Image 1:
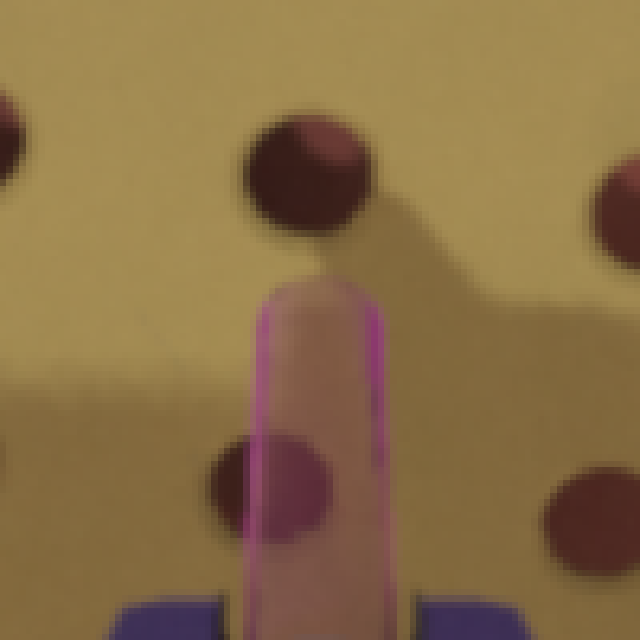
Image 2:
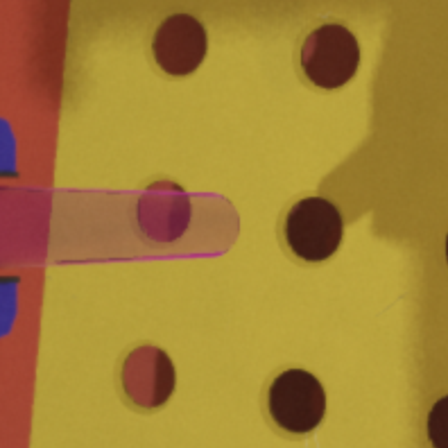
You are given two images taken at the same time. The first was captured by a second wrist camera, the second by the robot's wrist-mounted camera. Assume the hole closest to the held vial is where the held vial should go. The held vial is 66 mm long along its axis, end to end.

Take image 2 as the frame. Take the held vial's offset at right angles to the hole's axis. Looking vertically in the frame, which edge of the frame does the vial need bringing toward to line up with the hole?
The bottom edge
